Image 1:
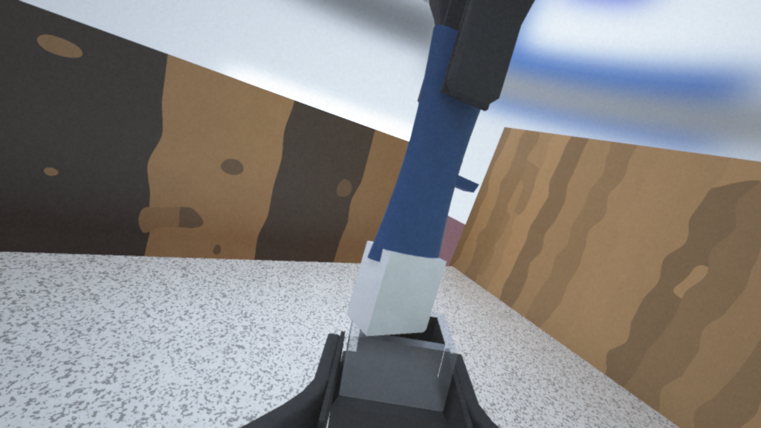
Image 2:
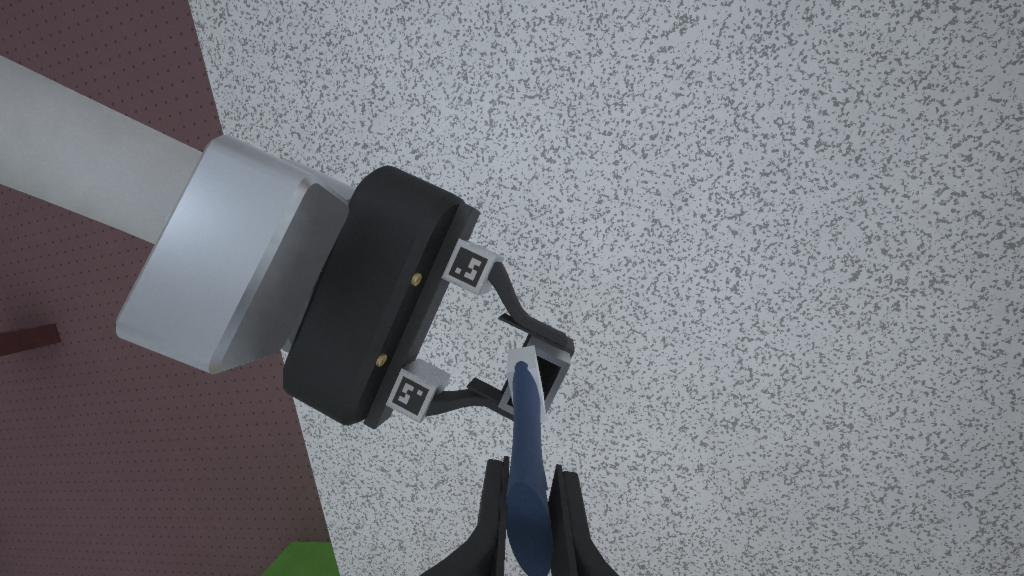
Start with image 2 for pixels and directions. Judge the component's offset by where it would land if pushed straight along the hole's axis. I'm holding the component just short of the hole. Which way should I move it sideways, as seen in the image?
Right.
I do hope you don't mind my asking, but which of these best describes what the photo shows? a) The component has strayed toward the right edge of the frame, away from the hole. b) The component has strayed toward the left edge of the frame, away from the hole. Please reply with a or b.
b
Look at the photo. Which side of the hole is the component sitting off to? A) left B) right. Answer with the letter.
A
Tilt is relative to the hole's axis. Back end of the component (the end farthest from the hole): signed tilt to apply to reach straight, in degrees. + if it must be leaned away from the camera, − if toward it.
-8°
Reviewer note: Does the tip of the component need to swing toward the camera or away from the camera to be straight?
The tip needs to swing 8° away from the camera.
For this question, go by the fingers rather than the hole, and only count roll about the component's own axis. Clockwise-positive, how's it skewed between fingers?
-20°
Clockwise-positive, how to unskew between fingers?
+20°
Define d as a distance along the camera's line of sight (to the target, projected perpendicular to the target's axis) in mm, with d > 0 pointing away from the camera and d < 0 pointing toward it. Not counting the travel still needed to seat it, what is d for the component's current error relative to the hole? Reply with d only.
-5.3
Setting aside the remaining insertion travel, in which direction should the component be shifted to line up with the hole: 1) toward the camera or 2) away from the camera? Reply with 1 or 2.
2
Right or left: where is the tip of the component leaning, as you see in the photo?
left
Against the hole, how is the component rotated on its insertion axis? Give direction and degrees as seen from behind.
Anticlockwise 35°
